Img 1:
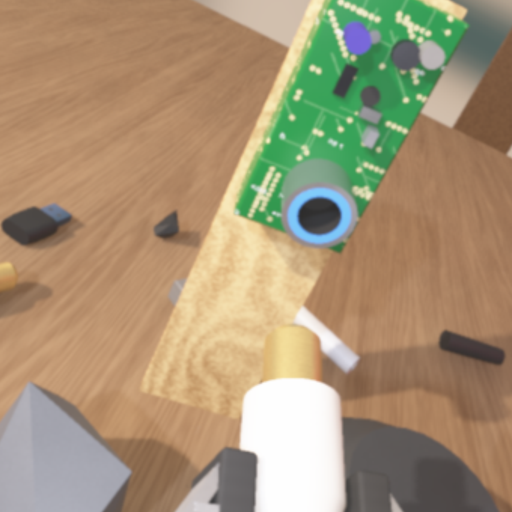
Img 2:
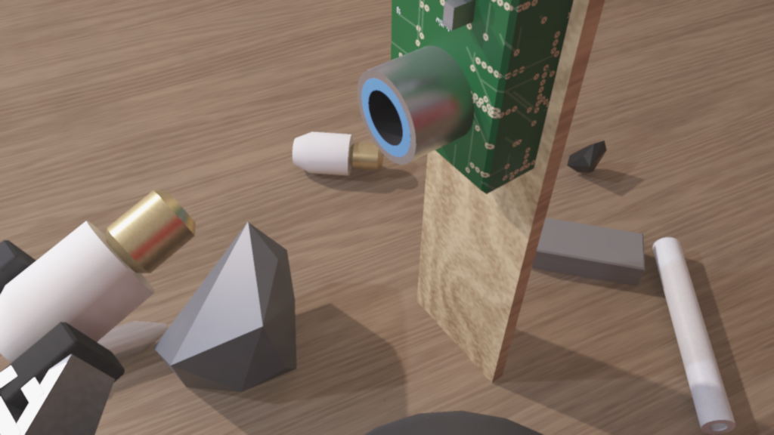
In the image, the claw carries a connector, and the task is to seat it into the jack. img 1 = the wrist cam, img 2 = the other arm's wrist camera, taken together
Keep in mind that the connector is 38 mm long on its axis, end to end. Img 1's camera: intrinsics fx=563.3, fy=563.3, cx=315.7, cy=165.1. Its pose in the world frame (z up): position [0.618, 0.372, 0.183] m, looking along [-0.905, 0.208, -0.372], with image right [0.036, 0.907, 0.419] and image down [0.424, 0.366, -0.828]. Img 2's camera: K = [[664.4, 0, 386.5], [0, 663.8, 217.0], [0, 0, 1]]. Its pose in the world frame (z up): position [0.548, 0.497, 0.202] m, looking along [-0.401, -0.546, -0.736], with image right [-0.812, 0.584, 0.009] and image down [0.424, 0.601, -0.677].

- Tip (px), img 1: (293, 334)
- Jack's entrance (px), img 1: (319, 216)
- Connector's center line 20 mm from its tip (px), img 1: (291, 435)
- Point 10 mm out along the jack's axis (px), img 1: (321, 236)
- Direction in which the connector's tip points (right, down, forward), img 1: [-0.02, -0.67, 0.74]
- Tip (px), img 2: (181, 207)
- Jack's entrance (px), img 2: (385, 118)
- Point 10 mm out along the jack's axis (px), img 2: (344, 136)
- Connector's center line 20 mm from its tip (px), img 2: (94, 279)
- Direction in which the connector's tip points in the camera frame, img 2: [0.71, -0.66, 0.24]
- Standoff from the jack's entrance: 43 mm
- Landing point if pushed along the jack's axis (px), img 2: (370, 123)
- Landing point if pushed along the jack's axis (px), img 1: (293, 223)
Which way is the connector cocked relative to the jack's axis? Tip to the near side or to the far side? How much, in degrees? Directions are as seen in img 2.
7° to the near side
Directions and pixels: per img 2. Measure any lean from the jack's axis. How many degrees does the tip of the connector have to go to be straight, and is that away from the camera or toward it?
7°, away from the camera
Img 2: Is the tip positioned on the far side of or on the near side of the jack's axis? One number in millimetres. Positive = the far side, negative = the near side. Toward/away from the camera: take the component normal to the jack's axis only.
+8
